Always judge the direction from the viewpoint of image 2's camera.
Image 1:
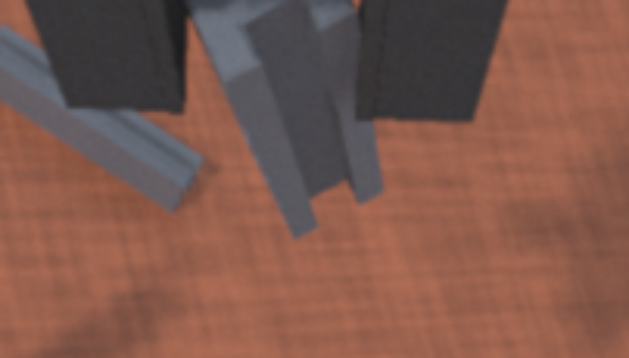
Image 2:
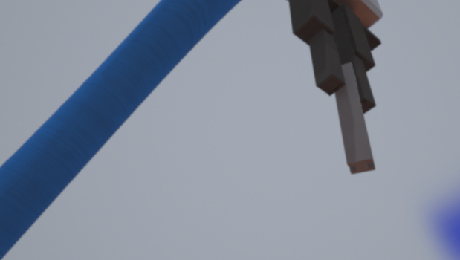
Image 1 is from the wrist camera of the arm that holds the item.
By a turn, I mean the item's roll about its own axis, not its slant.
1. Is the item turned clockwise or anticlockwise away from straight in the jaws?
clockwise
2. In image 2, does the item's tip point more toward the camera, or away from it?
toward
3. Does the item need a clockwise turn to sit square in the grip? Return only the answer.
no
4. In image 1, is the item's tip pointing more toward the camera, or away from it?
away
